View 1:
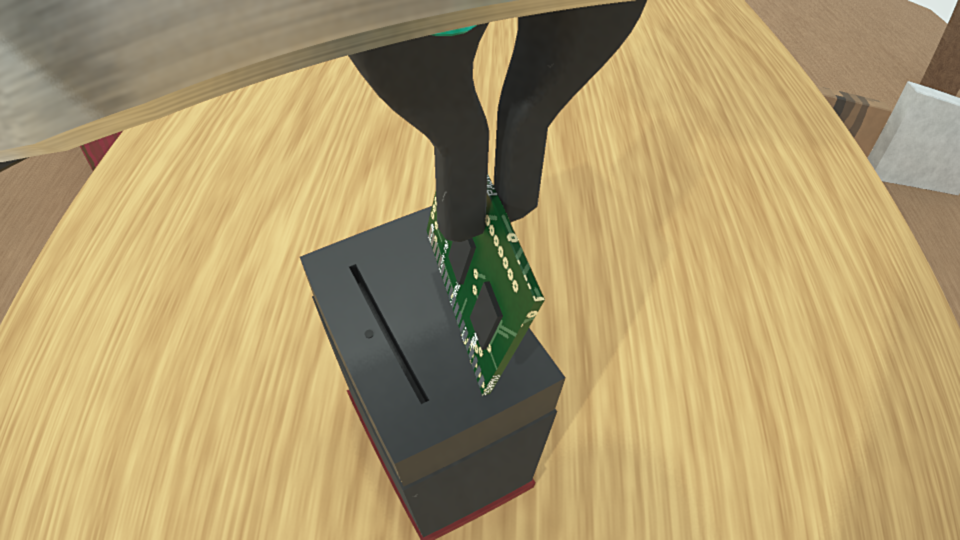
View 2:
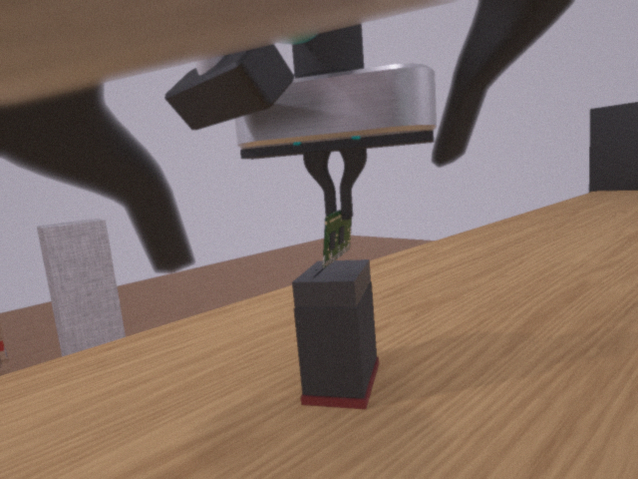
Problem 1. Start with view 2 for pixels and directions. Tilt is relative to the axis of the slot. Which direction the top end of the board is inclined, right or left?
It is inclined to the right.
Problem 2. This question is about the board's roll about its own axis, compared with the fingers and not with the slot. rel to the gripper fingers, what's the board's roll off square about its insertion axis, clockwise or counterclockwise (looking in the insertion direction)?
clockwise
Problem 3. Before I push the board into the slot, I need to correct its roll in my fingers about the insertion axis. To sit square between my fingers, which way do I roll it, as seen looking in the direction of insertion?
Counterclockwise
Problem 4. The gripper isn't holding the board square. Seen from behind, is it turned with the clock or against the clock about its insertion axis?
It's turned with the clock.
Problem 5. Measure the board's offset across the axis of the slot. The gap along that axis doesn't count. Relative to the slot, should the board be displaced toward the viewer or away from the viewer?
Away from the viewer
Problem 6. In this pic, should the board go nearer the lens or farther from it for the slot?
Farther
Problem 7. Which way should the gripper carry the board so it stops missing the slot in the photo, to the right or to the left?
It should carry it to the left.
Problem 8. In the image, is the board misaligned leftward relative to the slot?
No
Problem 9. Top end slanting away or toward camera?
toward
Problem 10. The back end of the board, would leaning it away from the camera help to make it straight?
Yes
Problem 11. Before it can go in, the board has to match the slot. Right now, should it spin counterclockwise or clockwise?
counterclockwise
